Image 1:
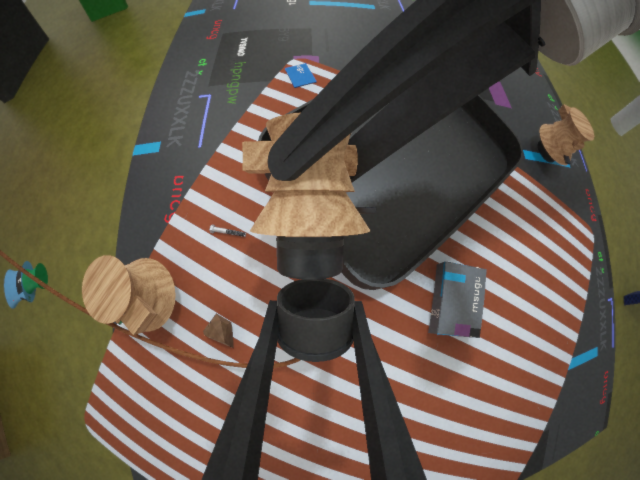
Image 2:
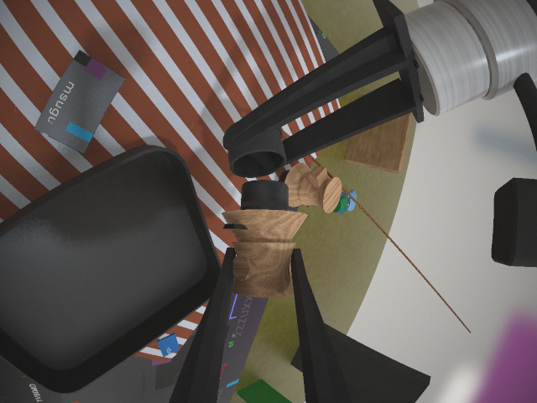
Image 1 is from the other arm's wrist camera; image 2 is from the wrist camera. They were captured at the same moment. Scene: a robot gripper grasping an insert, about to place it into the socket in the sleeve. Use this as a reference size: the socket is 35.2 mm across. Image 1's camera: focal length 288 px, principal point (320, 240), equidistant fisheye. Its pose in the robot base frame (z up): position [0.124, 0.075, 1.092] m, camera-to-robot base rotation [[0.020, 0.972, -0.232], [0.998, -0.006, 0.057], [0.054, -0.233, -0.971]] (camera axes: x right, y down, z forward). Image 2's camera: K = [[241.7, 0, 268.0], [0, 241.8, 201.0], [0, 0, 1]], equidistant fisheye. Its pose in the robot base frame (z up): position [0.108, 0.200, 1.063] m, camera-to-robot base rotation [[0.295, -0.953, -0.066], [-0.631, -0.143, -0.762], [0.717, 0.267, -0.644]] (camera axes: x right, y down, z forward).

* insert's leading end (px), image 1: (309, 271)
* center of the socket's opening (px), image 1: (315, 296)
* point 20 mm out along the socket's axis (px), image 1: (316, 261)
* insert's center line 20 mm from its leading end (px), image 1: (309, 230)
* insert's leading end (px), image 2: (265, 185)
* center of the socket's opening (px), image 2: (258, 165)
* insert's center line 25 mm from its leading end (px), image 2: (264, 222)
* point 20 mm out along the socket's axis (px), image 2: (262, 191)
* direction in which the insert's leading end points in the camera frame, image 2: [0.02, -0.98, 0.17]
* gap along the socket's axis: 14.9 mm
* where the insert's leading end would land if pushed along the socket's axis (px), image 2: (261, 166)
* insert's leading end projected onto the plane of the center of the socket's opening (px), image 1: (310, 296)
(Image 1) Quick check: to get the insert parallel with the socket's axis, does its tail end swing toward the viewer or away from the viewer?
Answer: toward
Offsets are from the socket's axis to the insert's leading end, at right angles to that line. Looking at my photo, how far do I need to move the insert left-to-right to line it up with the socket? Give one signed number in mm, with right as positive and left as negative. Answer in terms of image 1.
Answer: +3.0 mm
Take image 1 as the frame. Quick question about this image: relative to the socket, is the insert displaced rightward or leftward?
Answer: It's displaced leftward.
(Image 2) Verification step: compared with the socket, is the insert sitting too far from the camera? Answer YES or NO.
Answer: YES
